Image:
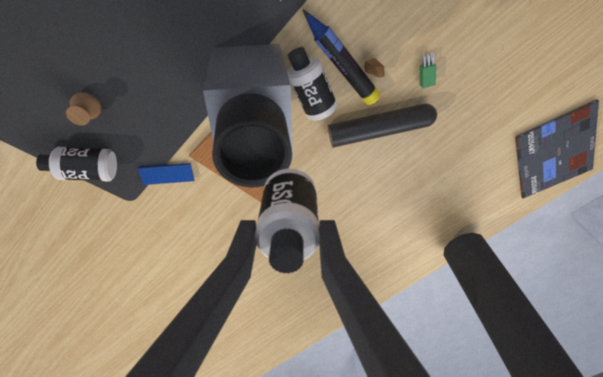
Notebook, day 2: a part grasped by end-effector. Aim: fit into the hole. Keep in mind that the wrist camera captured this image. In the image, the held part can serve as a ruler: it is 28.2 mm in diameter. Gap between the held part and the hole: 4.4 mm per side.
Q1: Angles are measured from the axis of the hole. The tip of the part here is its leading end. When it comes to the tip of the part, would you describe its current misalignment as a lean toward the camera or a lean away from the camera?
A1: Away

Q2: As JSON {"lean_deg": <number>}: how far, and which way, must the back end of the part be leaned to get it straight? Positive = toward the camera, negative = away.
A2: {"lean_deg": -10}

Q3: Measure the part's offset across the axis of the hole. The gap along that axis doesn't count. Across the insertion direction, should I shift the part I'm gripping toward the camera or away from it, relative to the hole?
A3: I should shift it toward the camera.
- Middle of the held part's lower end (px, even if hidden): (290, 190)
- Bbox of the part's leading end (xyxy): [267, 170, 312, 209]
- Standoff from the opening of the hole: 22.6 mm
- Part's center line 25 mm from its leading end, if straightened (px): (295, 223)
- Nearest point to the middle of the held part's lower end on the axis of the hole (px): (254, 180)
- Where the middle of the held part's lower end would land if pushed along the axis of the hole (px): (286, 166)
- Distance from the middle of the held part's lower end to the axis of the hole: 20.5 mm
